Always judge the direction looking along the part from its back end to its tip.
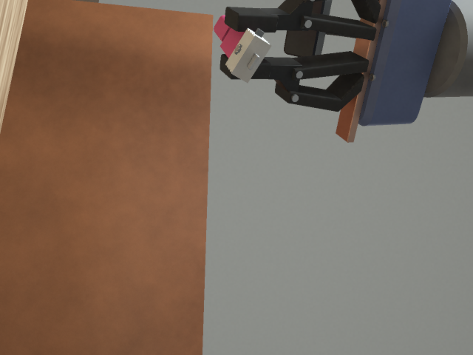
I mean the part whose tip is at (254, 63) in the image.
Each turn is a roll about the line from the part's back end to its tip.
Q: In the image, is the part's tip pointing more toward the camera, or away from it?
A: Toward
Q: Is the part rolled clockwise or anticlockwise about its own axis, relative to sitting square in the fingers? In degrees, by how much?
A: Anticlockwise, 26 degrees
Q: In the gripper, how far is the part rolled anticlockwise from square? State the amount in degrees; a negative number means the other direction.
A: 26
